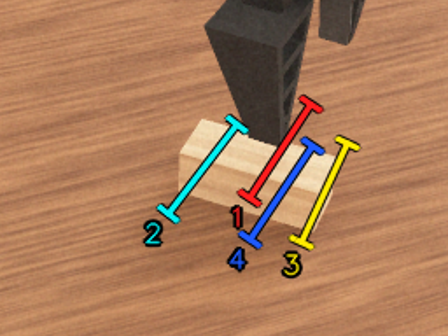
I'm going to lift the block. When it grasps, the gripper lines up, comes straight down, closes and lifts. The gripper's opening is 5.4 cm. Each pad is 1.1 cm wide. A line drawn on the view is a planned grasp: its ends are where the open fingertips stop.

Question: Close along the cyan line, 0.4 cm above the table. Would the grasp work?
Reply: Yes.
